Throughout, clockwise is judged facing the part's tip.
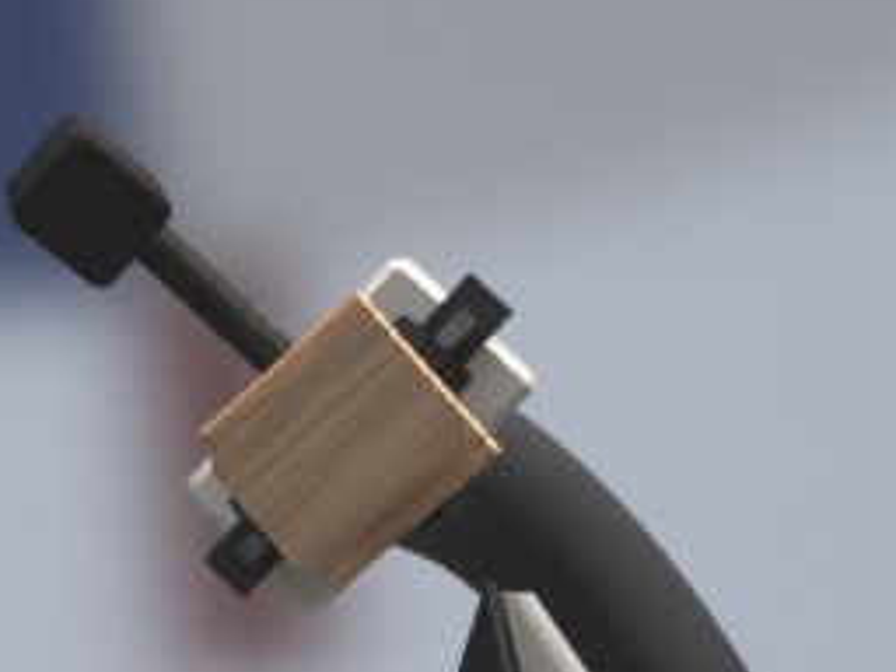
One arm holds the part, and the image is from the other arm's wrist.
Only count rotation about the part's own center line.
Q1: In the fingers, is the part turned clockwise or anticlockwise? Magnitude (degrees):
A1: clockwise, 6 deg
